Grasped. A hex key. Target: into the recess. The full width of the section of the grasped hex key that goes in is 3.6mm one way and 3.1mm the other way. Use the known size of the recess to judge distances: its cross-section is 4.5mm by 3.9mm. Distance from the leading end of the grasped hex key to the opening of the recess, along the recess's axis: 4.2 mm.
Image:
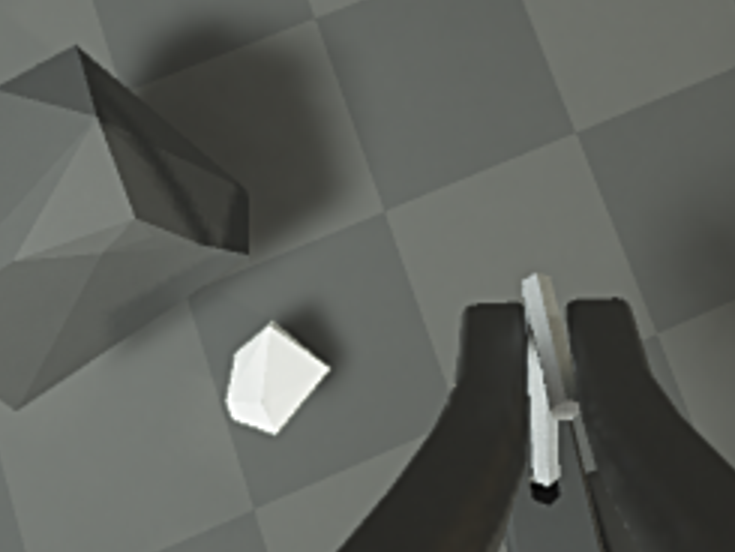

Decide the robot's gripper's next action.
It's lined up and straight, so guide it straight in.
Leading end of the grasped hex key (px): (545, 472)
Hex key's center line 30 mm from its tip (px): (541, 337)
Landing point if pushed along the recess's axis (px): (546, 488)
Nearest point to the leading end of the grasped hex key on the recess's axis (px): (545, 470)
